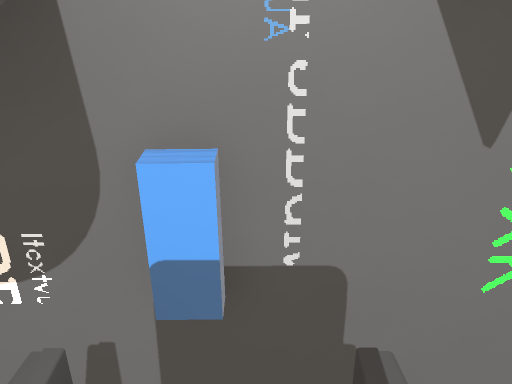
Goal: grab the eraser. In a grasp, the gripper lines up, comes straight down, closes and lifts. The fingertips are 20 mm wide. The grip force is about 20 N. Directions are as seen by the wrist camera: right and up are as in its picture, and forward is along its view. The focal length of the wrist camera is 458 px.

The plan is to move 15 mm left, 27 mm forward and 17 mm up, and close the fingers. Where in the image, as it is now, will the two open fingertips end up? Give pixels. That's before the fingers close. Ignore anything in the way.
(60, 291) and (288, 291)

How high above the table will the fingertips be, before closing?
6 mm

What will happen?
It's held firmly, and lifts cleanly.
